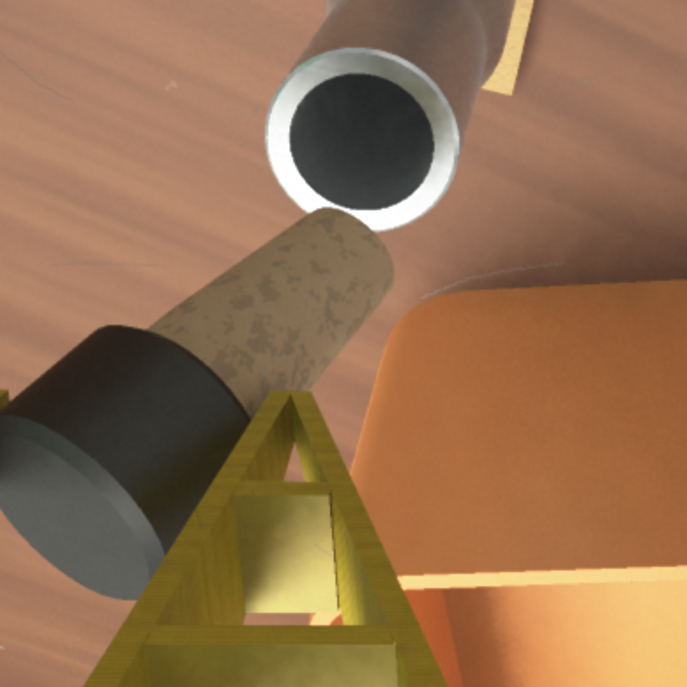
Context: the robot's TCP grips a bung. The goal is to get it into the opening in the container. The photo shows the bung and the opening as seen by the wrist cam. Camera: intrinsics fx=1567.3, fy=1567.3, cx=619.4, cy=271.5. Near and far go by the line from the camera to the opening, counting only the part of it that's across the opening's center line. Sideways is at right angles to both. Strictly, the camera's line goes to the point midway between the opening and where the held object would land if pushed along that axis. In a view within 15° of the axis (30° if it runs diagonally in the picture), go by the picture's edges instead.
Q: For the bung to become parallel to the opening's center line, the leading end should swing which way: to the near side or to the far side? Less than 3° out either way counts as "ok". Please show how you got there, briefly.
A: Leading end at (349,253)
30 mm back along its center line: (122,464)
If it were straight, that would be at (287,406)
The difference has a component of 149.4 px to the far side
At about 11.17 px/mm, that's 149.4 / 11.17 = 13.4 mm
Its tail end leans asin(13.4 / 30) = 27° that way, so its leading end points to the near side
Final answer: far side
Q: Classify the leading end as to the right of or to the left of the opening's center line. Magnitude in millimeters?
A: right, 3.0 mm
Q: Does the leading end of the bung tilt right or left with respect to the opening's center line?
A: right
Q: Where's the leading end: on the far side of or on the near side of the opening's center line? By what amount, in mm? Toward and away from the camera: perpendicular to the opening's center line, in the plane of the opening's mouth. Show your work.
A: Leading end at (349,253), opening at (361,143)
Gap along the axis ≈ 12.1 mm
Pushed straight in, it lands at (367,206)
Its miss has a component of 55.7 px to the far side
Scale that way ≈ 9.44 px/mm
Offset = 55.7 / 9.44 = 5.9 mm
Final answer: far side, 5.9 mm
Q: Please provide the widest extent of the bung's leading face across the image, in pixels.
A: 112 px
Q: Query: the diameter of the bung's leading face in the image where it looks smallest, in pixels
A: 64 px
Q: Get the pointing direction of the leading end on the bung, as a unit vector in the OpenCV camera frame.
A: [0.49, -0.57, 0.66]
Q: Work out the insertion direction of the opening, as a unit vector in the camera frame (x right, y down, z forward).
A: [-0.01, -0.39, 0.92]
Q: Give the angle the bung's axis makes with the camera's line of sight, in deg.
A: 55°
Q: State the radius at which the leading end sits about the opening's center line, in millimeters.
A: 6.6 mm
